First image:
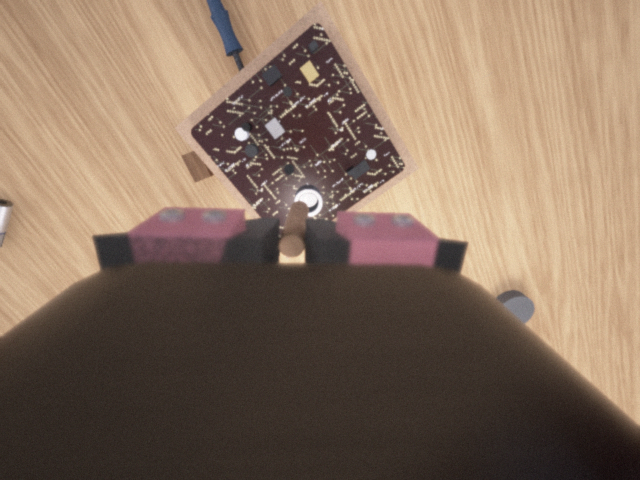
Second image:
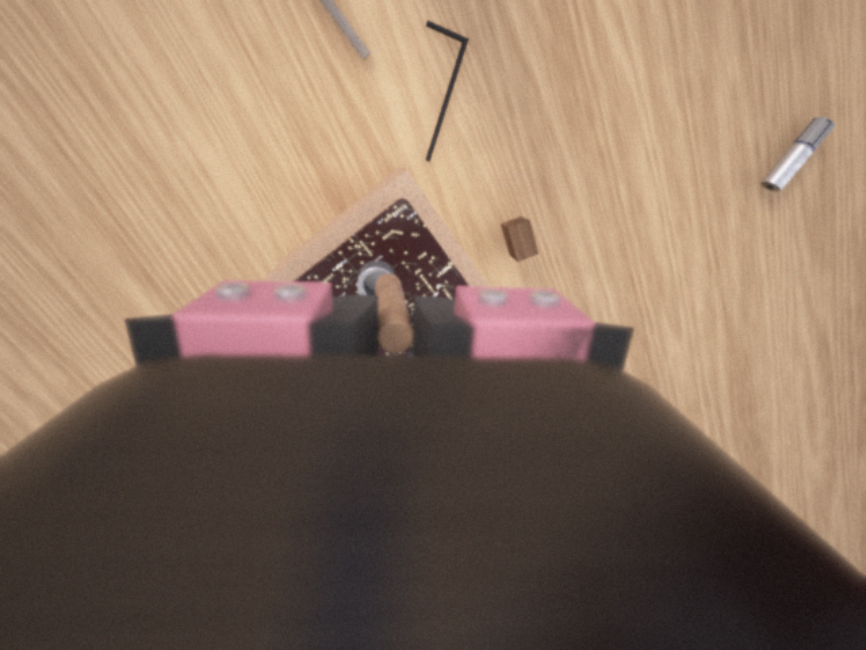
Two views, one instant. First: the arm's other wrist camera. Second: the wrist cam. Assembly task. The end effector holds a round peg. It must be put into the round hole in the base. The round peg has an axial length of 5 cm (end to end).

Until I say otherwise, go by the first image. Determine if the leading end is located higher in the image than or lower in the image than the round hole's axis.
lower
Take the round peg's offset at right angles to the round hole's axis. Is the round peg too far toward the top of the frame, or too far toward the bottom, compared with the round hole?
Too far toward the bottom
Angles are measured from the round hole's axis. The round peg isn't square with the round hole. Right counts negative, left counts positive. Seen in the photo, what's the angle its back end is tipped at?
3°
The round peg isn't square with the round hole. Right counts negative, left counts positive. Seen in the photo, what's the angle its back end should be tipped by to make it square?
-3°
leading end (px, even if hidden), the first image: [299, 209]
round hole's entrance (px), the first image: [308, 203]
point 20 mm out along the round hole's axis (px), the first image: [308, 213]
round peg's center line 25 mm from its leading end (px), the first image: [296, 224]
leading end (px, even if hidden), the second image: [388, 285]
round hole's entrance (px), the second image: [376, 286]
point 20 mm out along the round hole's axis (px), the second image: [375, 302]
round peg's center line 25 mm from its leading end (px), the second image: [391, 307]
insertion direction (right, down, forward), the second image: [-0.10, -0.37, 0.92]
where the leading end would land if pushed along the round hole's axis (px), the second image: [388, 281]
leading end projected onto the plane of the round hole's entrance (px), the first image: [299, 206]
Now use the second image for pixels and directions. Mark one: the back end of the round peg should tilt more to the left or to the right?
left
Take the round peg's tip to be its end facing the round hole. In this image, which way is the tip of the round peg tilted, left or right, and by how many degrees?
Left, 3 degrees
